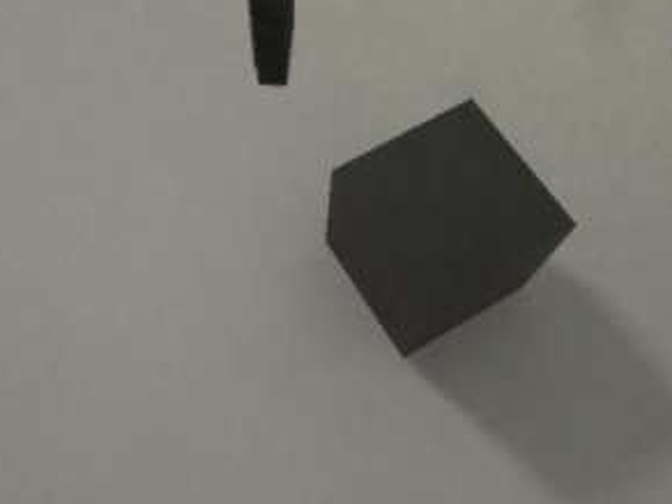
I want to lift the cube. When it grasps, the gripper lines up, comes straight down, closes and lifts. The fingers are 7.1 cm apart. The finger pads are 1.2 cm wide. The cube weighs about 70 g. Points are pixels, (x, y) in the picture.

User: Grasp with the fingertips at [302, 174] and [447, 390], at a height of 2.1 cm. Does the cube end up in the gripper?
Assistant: Yes.
